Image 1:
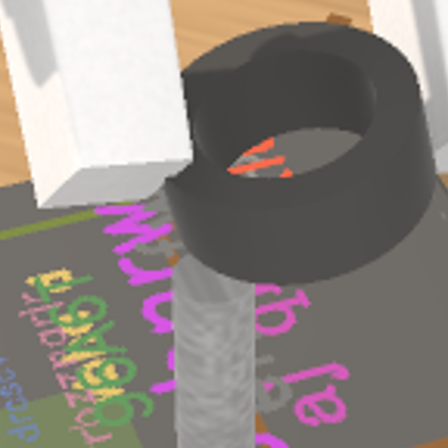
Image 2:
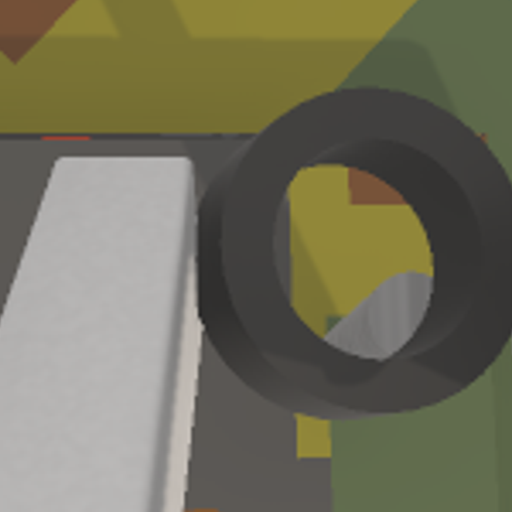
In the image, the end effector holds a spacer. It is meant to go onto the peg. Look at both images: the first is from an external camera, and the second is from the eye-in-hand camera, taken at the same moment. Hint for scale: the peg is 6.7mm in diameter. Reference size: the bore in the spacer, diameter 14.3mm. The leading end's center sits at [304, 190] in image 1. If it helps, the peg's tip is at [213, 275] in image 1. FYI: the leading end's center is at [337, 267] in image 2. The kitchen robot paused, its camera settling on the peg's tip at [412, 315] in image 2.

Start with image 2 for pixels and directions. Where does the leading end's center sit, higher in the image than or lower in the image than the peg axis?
Higher
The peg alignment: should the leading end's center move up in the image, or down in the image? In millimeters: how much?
2.0 mm down
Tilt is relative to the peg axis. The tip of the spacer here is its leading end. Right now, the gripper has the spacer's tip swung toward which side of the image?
Left
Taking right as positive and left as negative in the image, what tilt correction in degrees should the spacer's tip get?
11.2°
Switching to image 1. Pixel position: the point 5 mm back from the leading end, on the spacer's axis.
[292, 144]
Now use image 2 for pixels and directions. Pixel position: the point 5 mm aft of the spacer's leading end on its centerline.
[362, 256]
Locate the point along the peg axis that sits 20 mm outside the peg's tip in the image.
[473, 272]
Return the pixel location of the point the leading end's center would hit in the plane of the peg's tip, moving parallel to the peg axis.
[320, 286]
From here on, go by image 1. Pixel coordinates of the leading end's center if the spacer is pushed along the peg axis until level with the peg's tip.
[303, 273]
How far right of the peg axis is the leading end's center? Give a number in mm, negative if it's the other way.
+7.3
